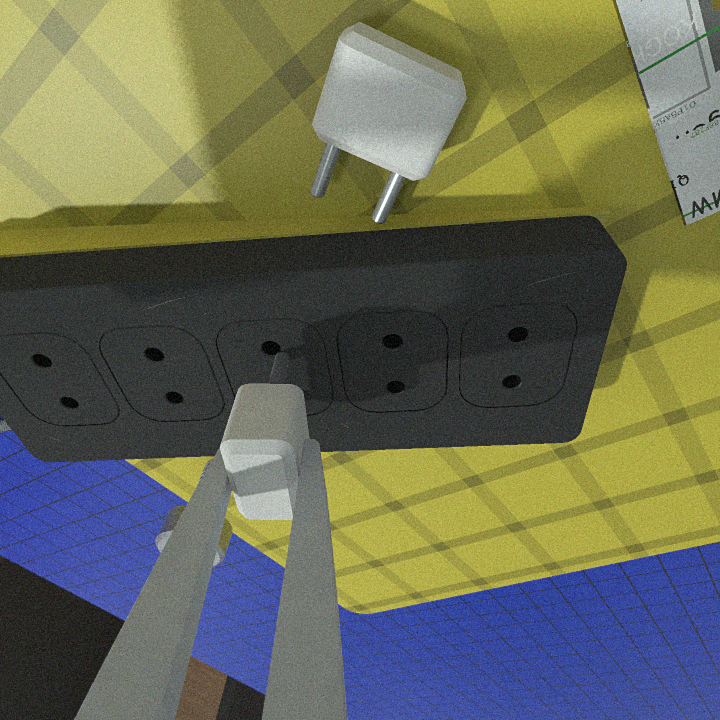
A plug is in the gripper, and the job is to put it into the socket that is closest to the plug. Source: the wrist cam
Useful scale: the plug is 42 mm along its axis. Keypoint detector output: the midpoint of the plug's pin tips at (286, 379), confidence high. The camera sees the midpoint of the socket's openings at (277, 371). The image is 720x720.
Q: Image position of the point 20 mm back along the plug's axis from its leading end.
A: (276, 425)

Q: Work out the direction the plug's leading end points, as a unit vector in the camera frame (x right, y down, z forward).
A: [0.03, -0.64, 0.77]

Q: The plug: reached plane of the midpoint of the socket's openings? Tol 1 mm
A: Yes

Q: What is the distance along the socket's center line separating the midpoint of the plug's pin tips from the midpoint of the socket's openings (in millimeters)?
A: 0.4

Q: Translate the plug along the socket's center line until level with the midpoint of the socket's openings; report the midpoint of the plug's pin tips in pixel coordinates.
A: (286, 378)

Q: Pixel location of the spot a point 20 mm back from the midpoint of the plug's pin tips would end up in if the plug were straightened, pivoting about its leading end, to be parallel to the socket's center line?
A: (276, 426)

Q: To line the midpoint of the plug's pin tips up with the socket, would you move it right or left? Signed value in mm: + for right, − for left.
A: -3.3

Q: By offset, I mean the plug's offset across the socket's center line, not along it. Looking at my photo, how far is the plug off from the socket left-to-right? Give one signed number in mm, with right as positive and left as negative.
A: +3.3 mm

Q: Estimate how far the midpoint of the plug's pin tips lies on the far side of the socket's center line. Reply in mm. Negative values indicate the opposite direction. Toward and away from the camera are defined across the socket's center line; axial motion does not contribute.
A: 2.1

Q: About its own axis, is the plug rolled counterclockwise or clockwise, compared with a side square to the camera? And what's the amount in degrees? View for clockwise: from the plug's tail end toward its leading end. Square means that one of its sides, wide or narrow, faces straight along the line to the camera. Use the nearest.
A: 15.6° counterclockwise

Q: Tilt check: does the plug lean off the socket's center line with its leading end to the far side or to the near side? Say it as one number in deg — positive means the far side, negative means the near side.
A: 1.3

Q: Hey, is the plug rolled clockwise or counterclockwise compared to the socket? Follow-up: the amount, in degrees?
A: 4.1° clockwise

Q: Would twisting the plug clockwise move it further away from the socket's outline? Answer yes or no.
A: Yes

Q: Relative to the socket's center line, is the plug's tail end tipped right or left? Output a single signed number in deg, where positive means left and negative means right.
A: 0.5

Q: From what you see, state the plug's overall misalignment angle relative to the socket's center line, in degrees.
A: 1.4
